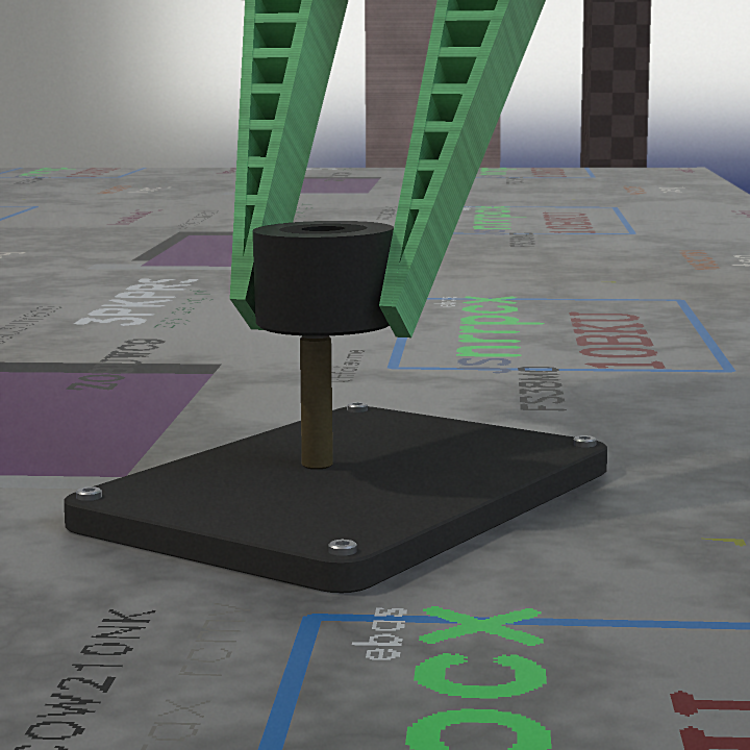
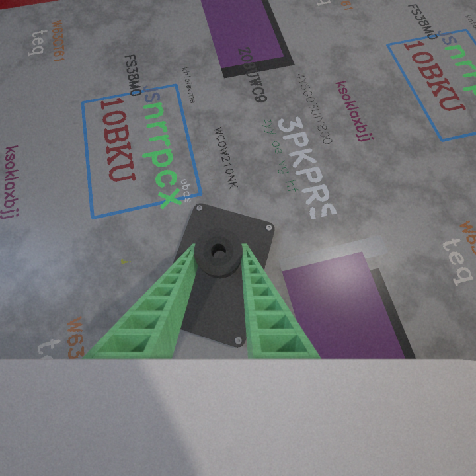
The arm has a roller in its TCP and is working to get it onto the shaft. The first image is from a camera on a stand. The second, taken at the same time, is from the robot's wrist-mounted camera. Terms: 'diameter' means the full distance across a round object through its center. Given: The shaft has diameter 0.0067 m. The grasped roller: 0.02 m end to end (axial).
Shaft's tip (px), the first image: (315, 336)
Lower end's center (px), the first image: (325, 324)
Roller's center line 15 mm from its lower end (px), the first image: (323, 252)
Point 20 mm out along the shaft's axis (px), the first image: (314, 242)
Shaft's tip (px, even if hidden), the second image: (226, 265)
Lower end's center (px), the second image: (219, 257)
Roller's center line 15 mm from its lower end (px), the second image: (218, 252)
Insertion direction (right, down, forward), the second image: [0.00, 0.25, 0.97]
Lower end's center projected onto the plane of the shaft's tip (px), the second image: (220, 258)
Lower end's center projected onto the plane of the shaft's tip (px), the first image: (325, 341)
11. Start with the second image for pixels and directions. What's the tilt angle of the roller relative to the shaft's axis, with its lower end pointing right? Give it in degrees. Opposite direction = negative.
-1
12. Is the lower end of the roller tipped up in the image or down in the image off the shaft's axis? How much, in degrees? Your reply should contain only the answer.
0°
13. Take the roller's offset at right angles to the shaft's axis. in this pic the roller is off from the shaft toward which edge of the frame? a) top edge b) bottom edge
a
